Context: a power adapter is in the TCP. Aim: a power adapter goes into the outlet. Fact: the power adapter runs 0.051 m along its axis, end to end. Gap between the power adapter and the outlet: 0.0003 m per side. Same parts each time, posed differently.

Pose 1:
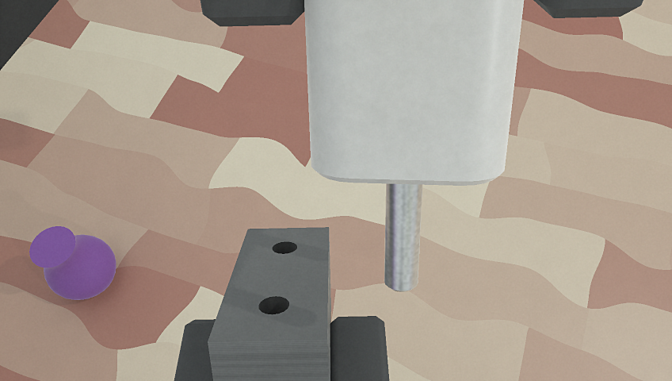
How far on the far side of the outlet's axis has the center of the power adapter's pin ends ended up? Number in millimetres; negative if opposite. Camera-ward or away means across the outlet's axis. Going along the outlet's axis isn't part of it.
-11.2

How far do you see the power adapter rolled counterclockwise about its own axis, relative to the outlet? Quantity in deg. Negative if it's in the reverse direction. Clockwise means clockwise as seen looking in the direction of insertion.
-8

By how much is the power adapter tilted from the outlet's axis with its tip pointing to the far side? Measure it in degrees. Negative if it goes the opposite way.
0
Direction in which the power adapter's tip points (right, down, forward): [0.02, 0.93, 0.38]
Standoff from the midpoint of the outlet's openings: 10.4 mm

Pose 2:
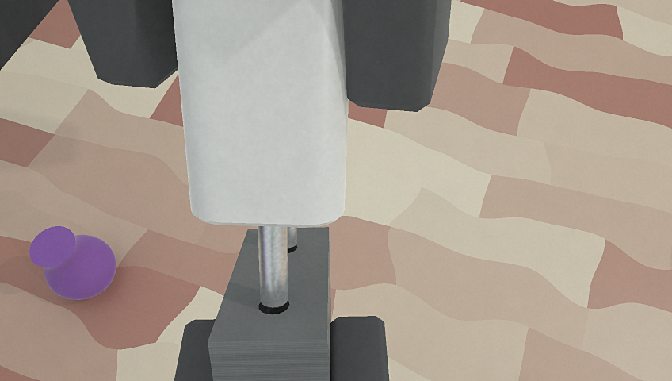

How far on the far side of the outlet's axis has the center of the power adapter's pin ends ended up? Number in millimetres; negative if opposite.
0.0

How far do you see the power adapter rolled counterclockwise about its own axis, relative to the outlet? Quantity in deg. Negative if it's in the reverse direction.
-1

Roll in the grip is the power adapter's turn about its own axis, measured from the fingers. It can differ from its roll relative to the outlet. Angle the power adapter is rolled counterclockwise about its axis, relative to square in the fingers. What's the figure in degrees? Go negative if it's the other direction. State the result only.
16
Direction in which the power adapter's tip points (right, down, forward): [-0.03, 0.93, 0.37]
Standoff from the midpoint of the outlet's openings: 0.6 mm

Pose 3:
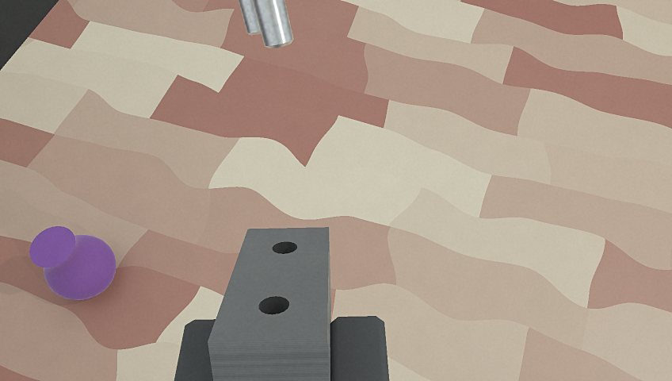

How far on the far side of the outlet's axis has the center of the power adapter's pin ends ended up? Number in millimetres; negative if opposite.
7.3

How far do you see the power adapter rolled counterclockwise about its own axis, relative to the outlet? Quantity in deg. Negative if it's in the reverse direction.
16

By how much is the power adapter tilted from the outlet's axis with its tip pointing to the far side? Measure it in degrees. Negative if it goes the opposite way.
3
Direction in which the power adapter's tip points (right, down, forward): [0.19, 0.88, 0.44]
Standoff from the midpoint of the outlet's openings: 39.4 mm

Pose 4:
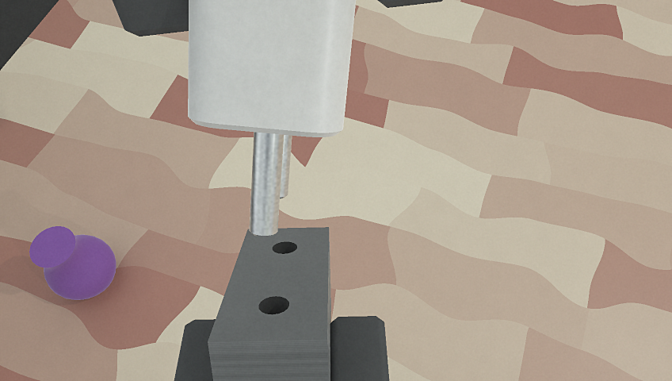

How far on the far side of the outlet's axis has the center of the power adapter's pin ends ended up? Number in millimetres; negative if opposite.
2.3

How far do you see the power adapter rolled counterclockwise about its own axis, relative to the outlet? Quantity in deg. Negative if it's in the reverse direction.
0

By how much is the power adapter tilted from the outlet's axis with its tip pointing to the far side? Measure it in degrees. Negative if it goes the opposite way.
-4
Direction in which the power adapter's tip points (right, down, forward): [-0.09, 0.95, 0.29]
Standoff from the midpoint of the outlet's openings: 10.9 mm

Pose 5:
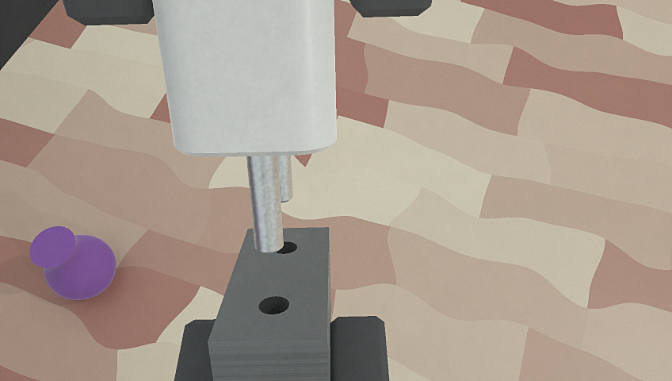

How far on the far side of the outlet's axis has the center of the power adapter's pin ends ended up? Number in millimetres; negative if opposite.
-0.1

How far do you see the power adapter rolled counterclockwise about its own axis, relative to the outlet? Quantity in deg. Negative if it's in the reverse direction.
0

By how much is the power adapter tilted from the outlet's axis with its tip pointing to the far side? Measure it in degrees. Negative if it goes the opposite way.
0
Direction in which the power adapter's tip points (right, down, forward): [0.02, 0.93, 0.38]
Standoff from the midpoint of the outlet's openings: 10.3 mm

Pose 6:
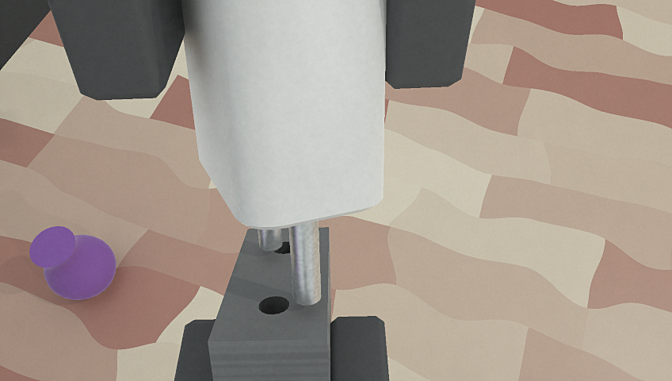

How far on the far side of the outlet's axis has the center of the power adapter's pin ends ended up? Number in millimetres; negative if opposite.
-1.8

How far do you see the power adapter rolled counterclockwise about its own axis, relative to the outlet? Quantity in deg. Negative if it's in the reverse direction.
24

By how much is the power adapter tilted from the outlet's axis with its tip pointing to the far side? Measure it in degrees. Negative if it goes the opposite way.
0

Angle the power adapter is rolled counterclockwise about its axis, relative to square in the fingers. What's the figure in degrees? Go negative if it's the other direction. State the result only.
19
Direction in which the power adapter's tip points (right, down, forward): [0.02, 0.93, 0.38]
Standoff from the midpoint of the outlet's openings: 1.4 mm

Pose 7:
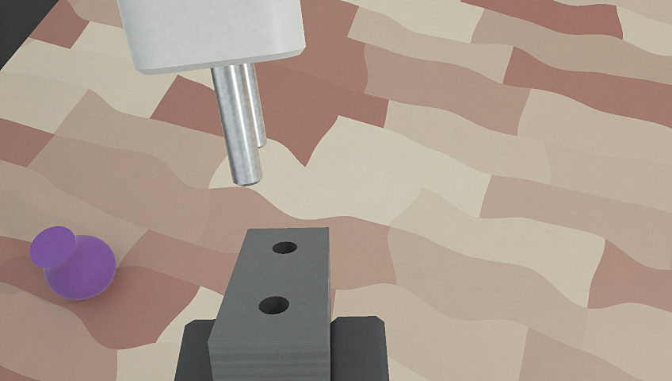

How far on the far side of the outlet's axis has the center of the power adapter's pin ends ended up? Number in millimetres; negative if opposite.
0.7

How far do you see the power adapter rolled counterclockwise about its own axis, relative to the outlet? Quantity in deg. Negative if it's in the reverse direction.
5

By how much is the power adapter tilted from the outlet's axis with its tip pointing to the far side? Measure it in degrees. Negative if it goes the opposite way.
-2
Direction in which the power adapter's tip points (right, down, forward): [0.11, 0.93, 0.36]
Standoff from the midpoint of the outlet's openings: 20.8 mm

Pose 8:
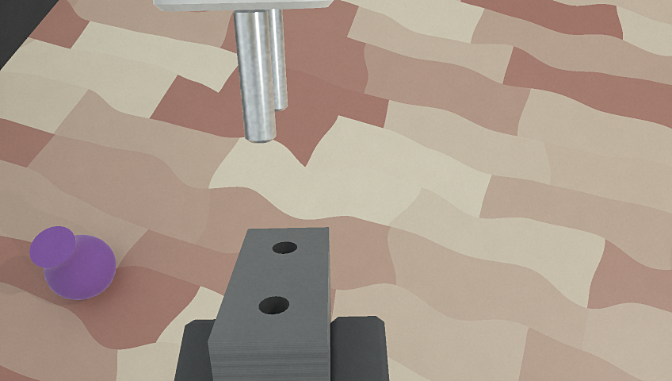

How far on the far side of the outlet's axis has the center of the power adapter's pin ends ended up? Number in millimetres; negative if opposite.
0.0

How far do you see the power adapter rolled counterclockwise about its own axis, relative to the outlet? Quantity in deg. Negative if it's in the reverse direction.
0

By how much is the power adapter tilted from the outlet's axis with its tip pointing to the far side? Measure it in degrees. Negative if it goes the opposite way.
0
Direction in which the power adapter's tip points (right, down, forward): [0.02, 0.93, 0.38]
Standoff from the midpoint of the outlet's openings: 27.3 mm
